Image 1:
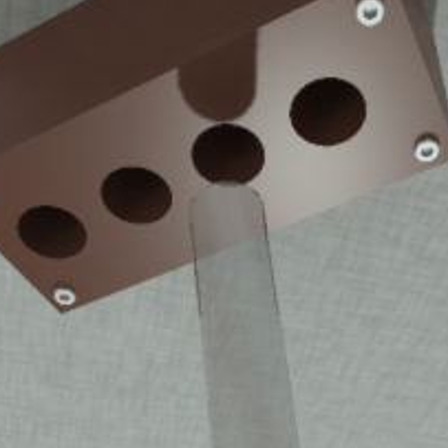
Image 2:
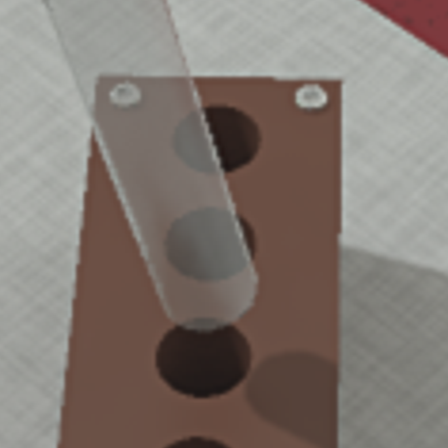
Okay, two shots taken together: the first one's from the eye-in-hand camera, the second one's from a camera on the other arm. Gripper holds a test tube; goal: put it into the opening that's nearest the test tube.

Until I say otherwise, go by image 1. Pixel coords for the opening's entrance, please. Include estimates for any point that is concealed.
(228, 156)
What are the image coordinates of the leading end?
(225, 206)
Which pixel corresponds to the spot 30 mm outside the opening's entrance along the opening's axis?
(226, 256)
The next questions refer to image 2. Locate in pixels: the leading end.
(210, 293)
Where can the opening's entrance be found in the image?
(203, 357)
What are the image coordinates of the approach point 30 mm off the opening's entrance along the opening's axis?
(196, 240)
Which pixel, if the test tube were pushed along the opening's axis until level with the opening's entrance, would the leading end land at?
(214, 360)
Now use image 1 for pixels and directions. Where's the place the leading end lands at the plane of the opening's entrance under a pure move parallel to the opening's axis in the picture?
(227, 148)
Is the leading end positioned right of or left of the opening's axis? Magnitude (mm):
left, 0.3 mm
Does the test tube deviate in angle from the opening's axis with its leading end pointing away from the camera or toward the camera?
toward
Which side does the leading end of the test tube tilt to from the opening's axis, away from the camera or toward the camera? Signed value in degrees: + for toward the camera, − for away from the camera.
8
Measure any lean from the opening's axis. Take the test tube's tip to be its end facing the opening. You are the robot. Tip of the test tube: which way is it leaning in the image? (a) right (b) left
b
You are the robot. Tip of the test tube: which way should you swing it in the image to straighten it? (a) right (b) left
a
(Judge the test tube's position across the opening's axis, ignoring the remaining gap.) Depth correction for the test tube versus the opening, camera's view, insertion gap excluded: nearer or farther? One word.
farther
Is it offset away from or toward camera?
Toward
